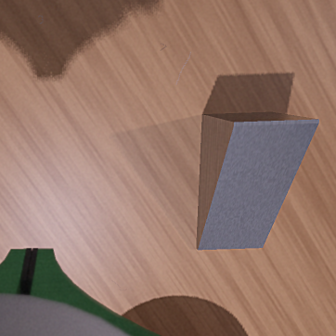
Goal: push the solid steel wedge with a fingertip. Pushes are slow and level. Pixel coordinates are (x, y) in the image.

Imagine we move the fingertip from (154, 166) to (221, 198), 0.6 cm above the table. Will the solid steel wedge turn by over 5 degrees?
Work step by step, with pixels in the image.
In the image, it goes mostly right.
The center of mass is at (244, 168). Projected to the push's height, it's at (238, 165).
The push's line passes below the center of mass.
Pushing right, below the center of mass, turns it counterclockwise.
Answer: Yes
